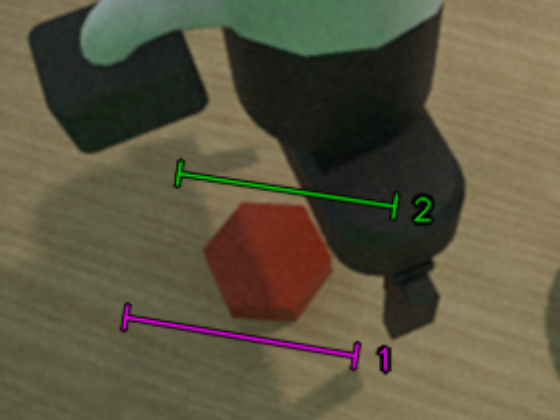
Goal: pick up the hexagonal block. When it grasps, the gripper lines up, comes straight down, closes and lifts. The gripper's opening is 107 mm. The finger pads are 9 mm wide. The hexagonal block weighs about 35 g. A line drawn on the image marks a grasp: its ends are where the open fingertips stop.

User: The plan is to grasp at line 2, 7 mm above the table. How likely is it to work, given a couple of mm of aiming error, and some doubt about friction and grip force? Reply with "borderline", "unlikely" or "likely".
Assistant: unlikely
